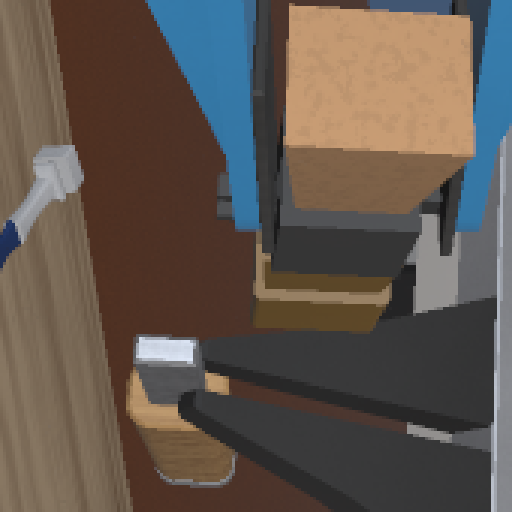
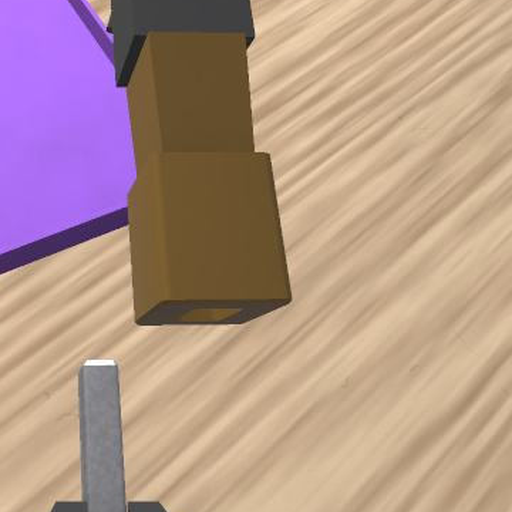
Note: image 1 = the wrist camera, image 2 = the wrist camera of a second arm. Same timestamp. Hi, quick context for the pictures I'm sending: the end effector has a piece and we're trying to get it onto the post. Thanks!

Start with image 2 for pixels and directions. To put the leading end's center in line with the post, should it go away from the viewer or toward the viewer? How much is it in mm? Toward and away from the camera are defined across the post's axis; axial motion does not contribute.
17.2 mm away

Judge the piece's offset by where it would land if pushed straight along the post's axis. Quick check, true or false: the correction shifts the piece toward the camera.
False

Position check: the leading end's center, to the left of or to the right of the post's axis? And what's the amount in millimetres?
11.9 mm right

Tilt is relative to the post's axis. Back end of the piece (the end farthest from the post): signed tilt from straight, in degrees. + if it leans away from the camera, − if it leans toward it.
-3°

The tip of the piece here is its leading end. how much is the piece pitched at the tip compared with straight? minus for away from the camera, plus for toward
-3°

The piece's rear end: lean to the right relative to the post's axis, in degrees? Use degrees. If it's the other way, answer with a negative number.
0

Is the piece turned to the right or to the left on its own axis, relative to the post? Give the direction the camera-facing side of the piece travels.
right

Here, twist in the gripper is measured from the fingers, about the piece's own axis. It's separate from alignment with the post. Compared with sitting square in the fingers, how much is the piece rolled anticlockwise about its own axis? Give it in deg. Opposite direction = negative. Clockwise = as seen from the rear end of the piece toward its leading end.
0

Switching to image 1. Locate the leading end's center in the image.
(312, 287)

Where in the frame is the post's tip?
(165, 350)

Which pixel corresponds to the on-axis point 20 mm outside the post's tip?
(153, 308)

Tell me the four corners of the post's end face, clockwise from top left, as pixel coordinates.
(138, 337), (194, 341), (192, 362), (135, 359)

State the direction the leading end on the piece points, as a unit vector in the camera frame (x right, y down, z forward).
[-0.08, 0.36, 0.93]

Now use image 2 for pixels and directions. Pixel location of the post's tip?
(97, 364)

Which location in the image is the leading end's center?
(207, 315)

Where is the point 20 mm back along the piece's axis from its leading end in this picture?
(186, 118)

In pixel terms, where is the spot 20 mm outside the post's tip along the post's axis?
(89, 194)

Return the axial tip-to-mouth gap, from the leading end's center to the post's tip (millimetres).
2.0

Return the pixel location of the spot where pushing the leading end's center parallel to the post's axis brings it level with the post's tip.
(209, 337)

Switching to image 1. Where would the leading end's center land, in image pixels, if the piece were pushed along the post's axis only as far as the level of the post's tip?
(312, 291)
